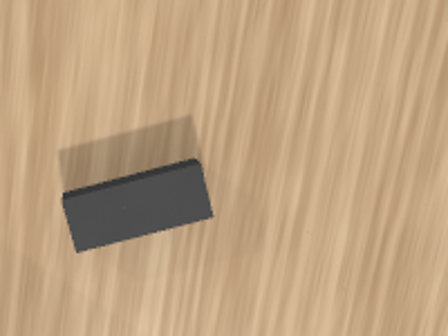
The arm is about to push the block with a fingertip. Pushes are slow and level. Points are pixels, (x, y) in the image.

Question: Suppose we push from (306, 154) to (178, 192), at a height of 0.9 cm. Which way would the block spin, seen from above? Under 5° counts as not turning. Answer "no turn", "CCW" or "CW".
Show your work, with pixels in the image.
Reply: In the image, it goes mostly left.
The center of mass is at (136, 204).
The push's line passes through the center of mass.
Pushing left, through the center of mass, slides it with almost no turn.
Answer: no turn
